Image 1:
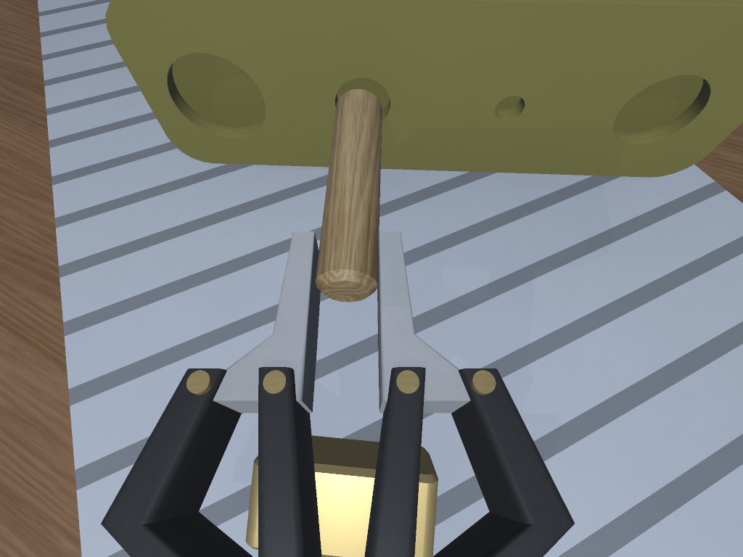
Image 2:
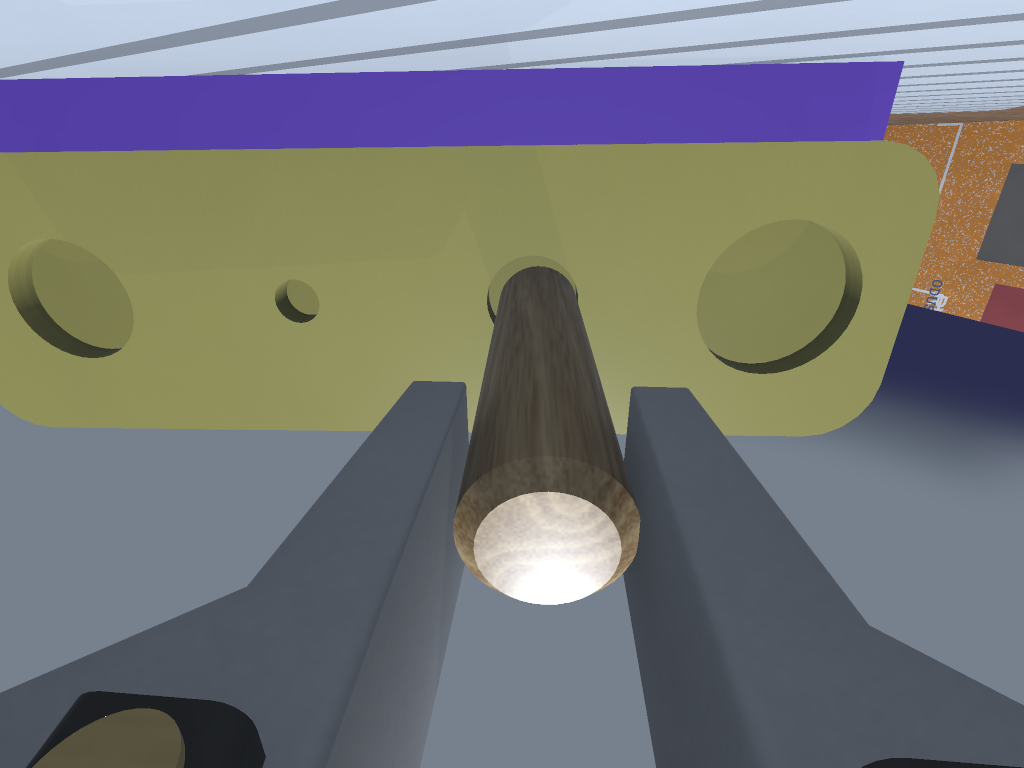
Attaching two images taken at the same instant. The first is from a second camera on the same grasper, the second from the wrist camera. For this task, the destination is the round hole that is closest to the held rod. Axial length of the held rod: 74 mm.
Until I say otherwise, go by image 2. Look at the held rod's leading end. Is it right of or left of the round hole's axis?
Right
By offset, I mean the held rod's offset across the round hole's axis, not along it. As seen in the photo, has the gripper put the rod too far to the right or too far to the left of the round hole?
It has put it too far to the right.
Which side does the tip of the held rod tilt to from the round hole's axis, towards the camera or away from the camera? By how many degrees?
0 deg
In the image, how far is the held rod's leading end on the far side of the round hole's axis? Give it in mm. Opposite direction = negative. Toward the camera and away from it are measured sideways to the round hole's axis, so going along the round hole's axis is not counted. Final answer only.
-0.2
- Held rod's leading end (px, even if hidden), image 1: [359, 106]
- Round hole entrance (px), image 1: [362, 104]
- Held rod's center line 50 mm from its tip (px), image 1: [351, 218]
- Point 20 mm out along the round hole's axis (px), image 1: [359, 143]
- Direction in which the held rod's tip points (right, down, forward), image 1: [0.04, -0.87, 0.49]
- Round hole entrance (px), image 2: [532, 301]
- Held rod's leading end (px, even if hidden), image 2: [537, 302]
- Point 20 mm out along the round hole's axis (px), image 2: [532, 332]
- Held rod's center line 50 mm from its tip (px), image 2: [541, 414]
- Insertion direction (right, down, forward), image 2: [0.04, -0.42, 0.91]
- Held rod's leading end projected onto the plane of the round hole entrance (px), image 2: [537, 300]
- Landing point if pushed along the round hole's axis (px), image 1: [359, 104]
